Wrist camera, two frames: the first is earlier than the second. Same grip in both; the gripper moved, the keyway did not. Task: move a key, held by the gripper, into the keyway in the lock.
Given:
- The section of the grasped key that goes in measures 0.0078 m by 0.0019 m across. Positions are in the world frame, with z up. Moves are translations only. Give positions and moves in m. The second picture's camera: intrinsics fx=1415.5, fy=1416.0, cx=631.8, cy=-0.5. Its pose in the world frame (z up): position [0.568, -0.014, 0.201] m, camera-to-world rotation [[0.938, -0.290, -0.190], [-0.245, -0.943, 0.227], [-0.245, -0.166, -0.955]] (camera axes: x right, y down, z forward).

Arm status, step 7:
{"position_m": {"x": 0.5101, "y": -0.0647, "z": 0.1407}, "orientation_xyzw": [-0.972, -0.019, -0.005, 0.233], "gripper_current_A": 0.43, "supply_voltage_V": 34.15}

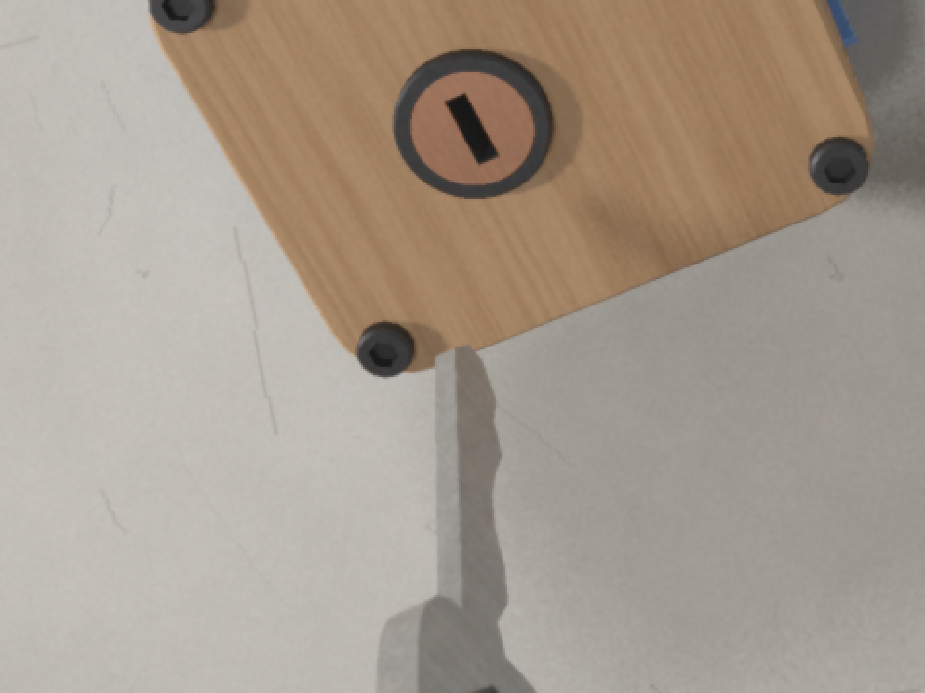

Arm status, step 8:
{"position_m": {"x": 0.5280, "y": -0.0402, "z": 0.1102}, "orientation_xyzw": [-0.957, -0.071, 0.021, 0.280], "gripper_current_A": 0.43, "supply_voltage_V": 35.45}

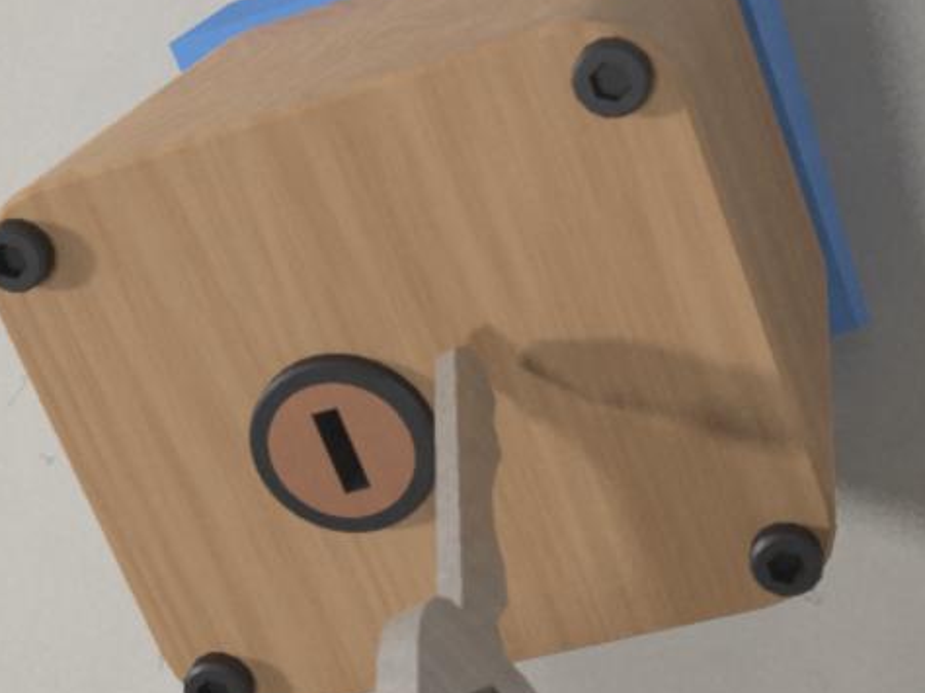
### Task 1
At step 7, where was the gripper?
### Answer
{"x": 0.5101, "y": -0.0647, "z": 0.1407}
